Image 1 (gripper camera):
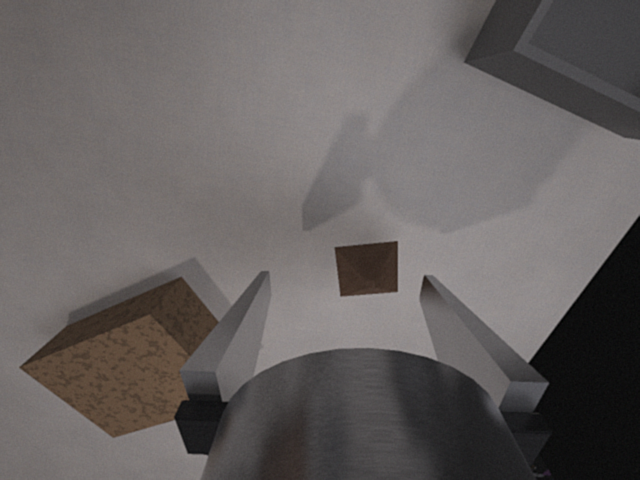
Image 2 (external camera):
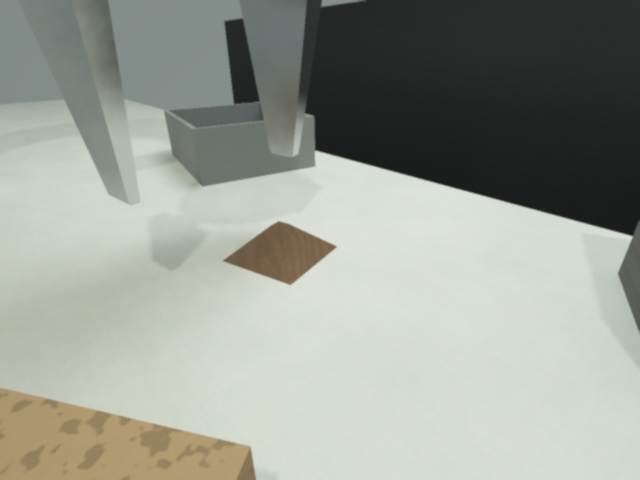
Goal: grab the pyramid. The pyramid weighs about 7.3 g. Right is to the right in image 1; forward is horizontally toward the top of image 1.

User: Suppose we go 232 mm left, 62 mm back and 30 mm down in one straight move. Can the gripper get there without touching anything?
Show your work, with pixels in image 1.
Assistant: Path of the gripper's tip: (345, 284) to (38, 321)
Height above the table: 44 mm to 14 mm
After 76 mm, a finger hits the box at (151, 315).
Answer: No.
